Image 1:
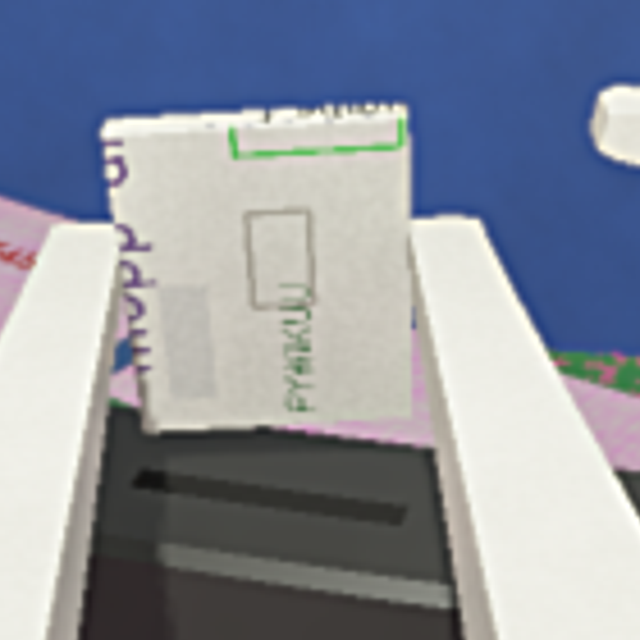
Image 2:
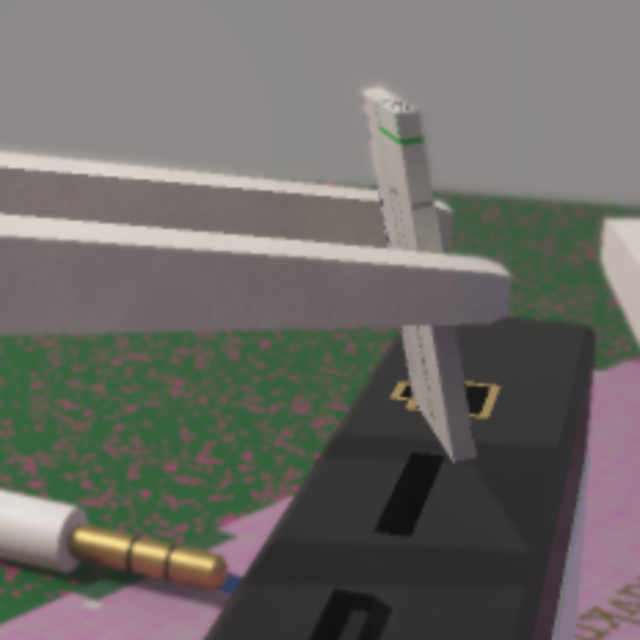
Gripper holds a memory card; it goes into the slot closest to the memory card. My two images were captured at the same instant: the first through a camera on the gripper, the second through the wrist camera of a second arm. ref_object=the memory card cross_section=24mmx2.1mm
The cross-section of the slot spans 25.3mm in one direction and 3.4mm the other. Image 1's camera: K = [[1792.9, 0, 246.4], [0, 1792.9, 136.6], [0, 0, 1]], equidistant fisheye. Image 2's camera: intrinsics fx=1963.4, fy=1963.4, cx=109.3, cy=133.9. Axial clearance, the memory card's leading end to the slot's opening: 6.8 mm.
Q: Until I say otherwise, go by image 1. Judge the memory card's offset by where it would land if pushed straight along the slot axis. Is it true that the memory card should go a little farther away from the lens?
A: No

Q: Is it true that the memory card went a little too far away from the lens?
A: Yes
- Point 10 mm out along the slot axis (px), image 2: (418, 391)
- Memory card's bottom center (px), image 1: (277, 418)

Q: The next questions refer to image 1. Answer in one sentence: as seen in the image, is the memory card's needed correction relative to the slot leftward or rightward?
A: Its needed correction is leftward.

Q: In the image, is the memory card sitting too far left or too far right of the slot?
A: Right
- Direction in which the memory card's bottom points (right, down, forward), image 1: [0.07, 0.83, 0.55]

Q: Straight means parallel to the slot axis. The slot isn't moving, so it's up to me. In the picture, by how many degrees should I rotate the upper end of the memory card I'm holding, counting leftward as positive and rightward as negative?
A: -2.7°

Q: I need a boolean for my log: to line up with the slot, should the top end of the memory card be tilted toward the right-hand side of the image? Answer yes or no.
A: yes
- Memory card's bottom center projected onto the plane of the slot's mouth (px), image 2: (438, 496)
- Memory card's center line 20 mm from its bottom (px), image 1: (263, 240)
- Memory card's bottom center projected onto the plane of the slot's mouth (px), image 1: (277, 482)
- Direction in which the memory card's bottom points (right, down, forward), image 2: [0.18, 0.98, 0.10]
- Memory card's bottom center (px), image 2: (443, 428)
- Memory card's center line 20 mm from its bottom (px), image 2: (409, 223)
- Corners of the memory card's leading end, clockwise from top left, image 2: (413, 400), (433, 396), (477, 460), (453, 464)

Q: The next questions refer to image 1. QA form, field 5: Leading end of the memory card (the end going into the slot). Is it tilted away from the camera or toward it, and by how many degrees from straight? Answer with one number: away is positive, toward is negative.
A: 12.7°

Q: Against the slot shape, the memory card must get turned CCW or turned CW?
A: CW

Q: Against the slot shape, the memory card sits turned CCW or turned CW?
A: CCW
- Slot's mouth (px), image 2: (411, 491)
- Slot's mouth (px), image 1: (267, 497)
